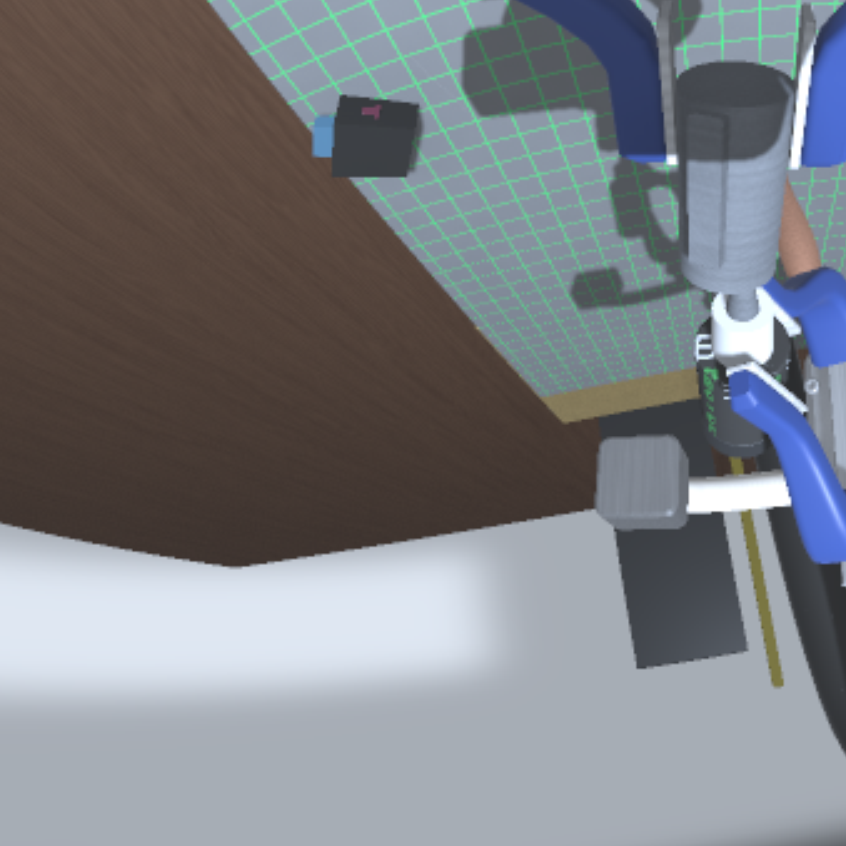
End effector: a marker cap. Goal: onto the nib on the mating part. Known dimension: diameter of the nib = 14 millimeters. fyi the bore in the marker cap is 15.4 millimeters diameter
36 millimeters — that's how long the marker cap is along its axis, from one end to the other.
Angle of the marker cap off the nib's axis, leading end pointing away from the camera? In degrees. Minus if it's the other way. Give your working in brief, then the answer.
Leading end at [727, 263]
30 mm back along its center line: [734, 115]
If it were straight, that would be at [723, 133]
The difference has a component of 20.2 px further from the camera
At about 3.95 px/mm, that's 20.2 / 3.95 = 5.1 mm
Its back end leans asin(5.1 / 30) = 10° that way, so its leading end points nearer to the camera
So: -10

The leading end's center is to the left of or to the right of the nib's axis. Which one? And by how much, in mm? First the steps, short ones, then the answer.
Leading end at [727, 263], nib at [742, 281]
Gap along the axis ≈ 8.1 mm
Pushed straight on, it lands at [728, 290]
Its miss has a component of 14.3 px to the left
Scale that way ≈ 5.22 px/mm
Offset = 14.3 / 5.22 = 2.7 mm
So: Left, 2.7 mm

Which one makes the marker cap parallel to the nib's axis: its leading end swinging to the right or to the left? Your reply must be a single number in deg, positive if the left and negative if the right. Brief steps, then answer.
Leading end at [727, 263]
30 mm back along its center line: [734, 115]
If it were straight, that would be at [723, 133]
The difference has a component of 10.8 px to the right
At about 6.79 px/mm, that's 10.8 / 6.79 = 1.6 mm
Its back end leans asin(1.6 / 30) = 3° that way, so its leading end points to the left
So: -3
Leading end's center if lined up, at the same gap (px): [742, 253]
